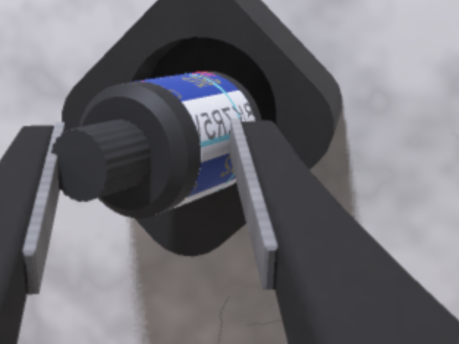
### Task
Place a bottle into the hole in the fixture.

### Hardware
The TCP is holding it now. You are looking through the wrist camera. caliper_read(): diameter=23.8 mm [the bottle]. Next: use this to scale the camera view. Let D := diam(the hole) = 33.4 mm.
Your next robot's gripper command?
Swing the bottle's back end 18° right, pivoting on its leading end. Shift the bottle 5.0 mm left. Then push it straight in.
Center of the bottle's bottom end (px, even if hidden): (214, 128)
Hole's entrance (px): (198, 114)
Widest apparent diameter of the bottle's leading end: 96 px
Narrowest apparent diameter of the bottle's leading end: 82 px
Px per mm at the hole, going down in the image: 4.6
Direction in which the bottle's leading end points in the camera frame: [0.57, -0.15, 0.81]
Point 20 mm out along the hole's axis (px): (175, 129)
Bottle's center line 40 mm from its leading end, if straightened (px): (163, 169)
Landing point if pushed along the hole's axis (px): (221, 123)
